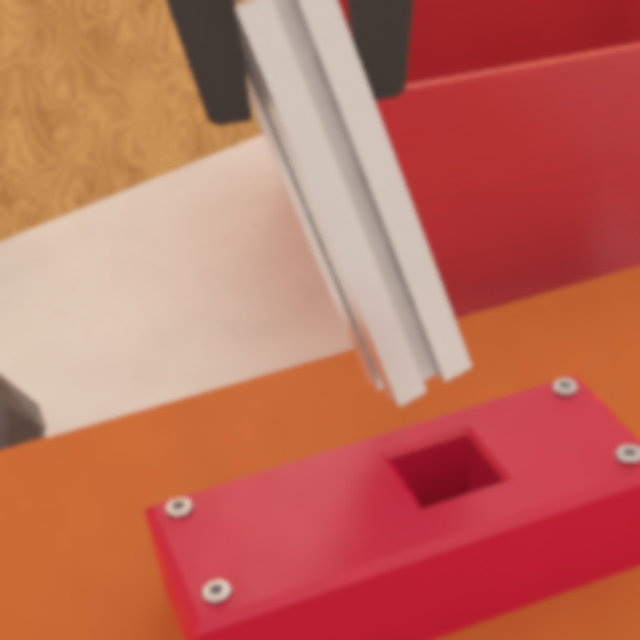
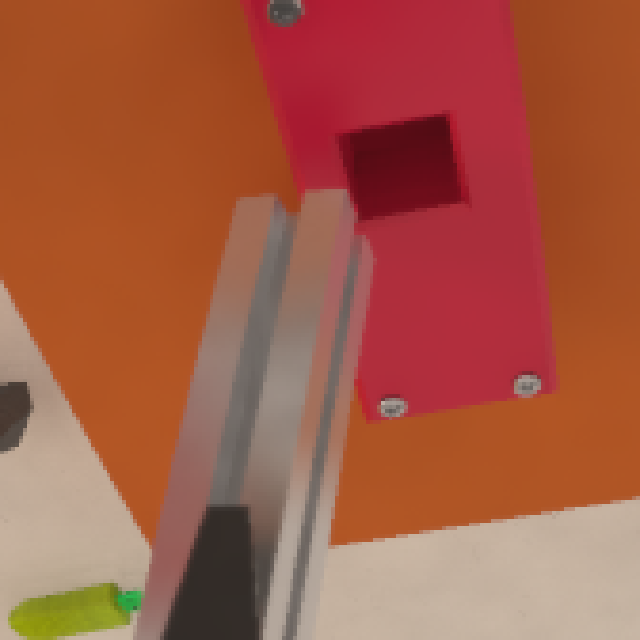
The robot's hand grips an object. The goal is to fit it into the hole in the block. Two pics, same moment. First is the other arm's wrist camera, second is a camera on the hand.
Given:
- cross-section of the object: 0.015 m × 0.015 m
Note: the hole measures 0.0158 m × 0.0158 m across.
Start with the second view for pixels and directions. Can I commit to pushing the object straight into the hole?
No. Tilt the object's rear end 11° right and 14° towards the camera, pivoting on its leading end. Turn it 3° clockwise, as seen from its rear end. Move the object 13.5 mm right and 0.6 mm towards the camera. Then guide it straight in.
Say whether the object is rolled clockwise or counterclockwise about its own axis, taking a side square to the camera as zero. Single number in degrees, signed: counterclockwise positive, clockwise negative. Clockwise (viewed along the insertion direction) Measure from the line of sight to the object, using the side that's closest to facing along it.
25
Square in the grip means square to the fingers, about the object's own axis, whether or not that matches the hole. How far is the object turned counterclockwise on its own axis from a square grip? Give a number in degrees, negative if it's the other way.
13
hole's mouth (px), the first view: (445, 465)
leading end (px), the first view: (418, 374)
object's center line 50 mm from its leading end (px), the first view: (316, 115)
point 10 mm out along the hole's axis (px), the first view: (442, 421)
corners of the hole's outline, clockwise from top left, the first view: (387, 454), (466, 429), (505, 477), (422, 504)
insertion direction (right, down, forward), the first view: [0.07, 0.78, 0.62]
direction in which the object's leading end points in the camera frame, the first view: [0.34, 0.80, 0.49]
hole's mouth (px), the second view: (401, 173)
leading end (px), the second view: (307, 228)
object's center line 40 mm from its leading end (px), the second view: (254, 489)
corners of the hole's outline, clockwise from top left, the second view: (335, 138), (448, 118), (464, 206), (358, 225)
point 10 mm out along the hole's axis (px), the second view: (406, 213)
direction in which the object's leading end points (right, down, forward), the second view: [0.13, -0.90, 0.41]
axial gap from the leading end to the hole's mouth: 11.2 mm
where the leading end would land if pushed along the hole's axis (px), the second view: (307, 182)
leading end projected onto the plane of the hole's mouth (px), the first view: (422, 423)
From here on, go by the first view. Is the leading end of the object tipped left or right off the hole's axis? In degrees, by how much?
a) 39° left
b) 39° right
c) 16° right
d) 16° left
c
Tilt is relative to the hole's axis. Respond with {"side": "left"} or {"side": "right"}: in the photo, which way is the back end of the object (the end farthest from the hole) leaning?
{"side": "left"}
